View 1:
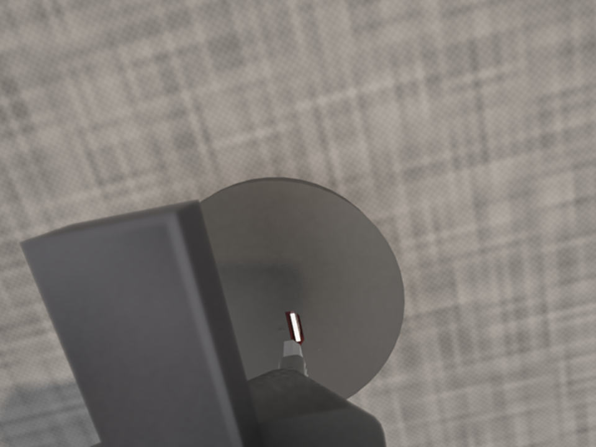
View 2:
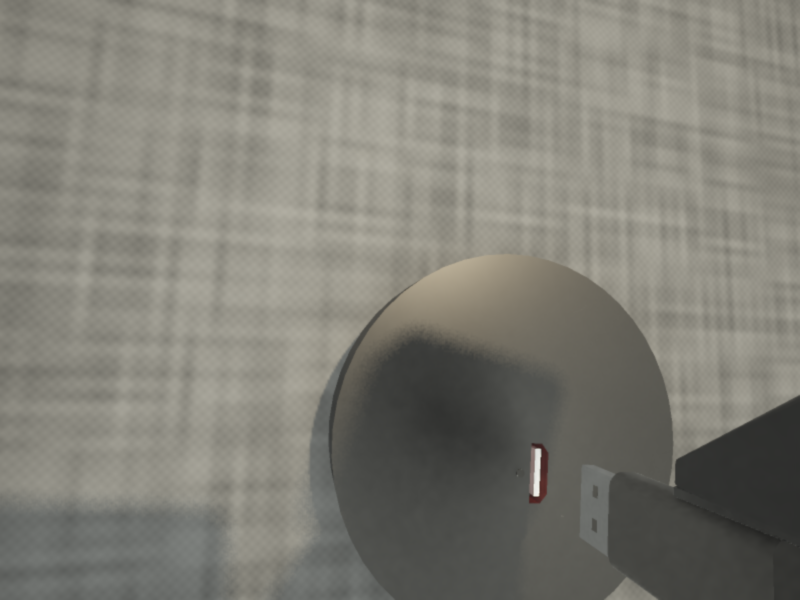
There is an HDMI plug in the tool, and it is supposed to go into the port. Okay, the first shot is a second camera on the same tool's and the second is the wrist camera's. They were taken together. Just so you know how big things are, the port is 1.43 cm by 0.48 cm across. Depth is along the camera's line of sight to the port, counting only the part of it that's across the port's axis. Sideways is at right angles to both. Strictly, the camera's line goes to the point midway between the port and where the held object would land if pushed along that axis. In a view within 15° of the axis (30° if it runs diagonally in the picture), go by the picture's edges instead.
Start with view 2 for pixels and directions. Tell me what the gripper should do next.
It's lined up and straight, so push it straight in.
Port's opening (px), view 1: [295, 328]
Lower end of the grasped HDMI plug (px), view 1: [295, 359]
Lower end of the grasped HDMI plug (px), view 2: [589, 500]
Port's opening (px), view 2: [539, 473]
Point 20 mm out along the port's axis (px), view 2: [597, 504]
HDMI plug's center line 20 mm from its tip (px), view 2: [679, 549]
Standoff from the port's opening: 18 mm
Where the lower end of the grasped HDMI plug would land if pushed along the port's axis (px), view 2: [539, 473]
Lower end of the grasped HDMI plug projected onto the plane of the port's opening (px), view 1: [295, 328]
